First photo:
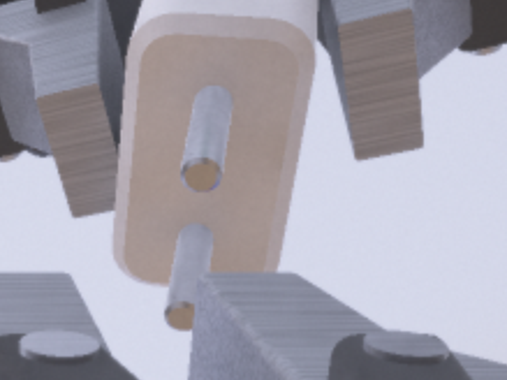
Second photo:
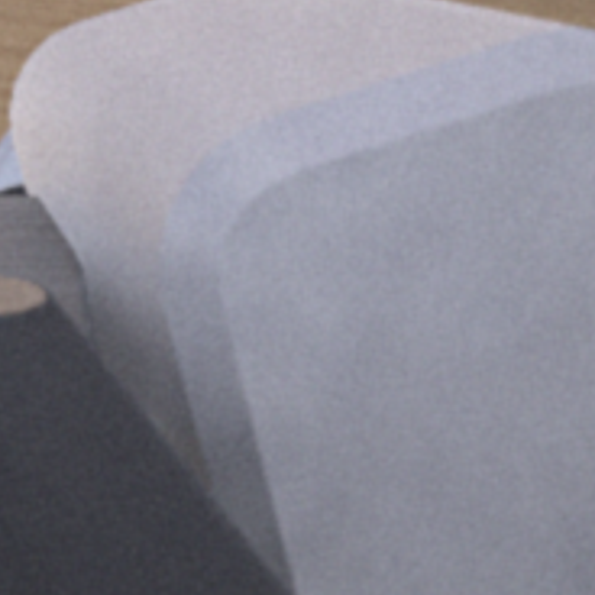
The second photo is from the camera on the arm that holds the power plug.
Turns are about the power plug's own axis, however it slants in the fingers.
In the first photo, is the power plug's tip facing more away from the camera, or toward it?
Toward

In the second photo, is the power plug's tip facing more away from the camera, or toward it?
Away

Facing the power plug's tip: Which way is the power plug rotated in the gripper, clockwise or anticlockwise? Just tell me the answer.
Clockwise

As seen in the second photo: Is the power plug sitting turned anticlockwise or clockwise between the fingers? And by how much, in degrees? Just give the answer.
Anticlockwise, 17 deg
